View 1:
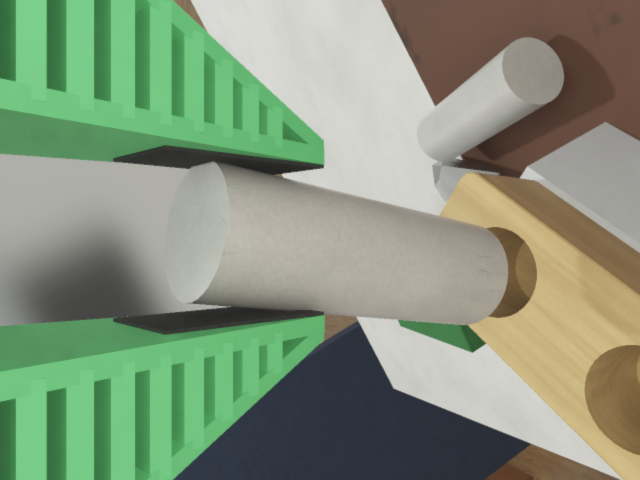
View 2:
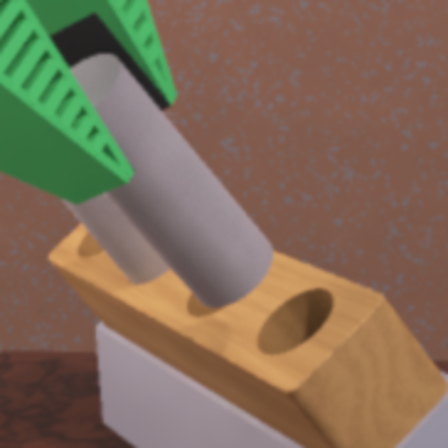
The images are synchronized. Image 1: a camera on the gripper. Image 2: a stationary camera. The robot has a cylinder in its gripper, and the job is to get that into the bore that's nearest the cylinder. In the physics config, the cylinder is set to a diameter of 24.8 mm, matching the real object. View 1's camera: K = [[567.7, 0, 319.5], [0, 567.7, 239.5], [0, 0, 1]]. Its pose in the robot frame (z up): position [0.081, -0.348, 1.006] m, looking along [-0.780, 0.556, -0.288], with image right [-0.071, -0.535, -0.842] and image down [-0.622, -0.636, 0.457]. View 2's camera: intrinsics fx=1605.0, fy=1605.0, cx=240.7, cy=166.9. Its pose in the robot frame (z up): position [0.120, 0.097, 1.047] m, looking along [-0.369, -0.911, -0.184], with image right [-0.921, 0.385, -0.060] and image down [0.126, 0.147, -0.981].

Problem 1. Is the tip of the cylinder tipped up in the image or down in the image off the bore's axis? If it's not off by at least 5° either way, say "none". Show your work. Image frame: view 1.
Tip at x=464, y=274
50 mm back along its center line: x=298, y=247
If it were straight, that would be at x=308, y=284
The difference has a component of 38.4 px up in the image
At about 5.25 px/mm, that's 38.4 / 5.25 = 7.3 mm
Its rear end leans asin(7.3 / 50) = 8° that way, so its tip points down in the image
Answer: Down

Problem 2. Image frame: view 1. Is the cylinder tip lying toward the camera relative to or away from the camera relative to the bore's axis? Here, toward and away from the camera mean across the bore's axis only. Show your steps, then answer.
View 1: tip at x=464, y=274, bore at x=494, y=272
View 2: tip at x=234, y=271, bore at x=294, y=321
Let g be the gap along the axis, d the offset away from view 1's camera, and s the offset downward in view 1
s ≈ -0.1 mm
In view 1 it looks 7.0 mm out along the axis: 0.53 g + 0.85 d = 7.0
In view 2 it looks 20.7 mm out along the axis: 0.88 g - 0.27 d + 0.4 s = 20.7
Solving: g = 21.9 mm, d = -5.4 mm
Answer: Toward

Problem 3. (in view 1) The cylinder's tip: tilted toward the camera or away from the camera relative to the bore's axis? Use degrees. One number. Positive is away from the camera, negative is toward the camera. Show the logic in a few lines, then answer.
If it were straight, the cylinder would be seen about 35° from end-on
It's seen about 39° from end-on
Its rear end leans 39 - 35 = 4° away from the camera, so its tip points toward the camera
Answer: -4
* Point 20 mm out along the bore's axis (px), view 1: x=450, y=275
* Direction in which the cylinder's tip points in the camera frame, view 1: [0.79, 0.14, 0.59]
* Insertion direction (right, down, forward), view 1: [0.75, 0.00, 0.66]
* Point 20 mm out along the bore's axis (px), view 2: x=254, y=269
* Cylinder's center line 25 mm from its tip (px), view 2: x=183, y=211
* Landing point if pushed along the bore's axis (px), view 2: x=278, y=327
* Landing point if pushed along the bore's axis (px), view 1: x=512, y=270

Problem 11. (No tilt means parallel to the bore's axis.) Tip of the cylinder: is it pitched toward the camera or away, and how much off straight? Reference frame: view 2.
Away, 9°

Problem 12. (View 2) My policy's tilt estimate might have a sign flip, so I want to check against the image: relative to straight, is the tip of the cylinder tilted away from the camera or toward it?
The tip is tilted away from the camera.

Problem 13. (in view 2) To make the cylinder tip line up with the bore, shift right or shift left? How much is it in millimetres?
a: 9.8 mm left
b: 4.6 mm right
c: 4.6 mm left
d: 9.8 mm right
b
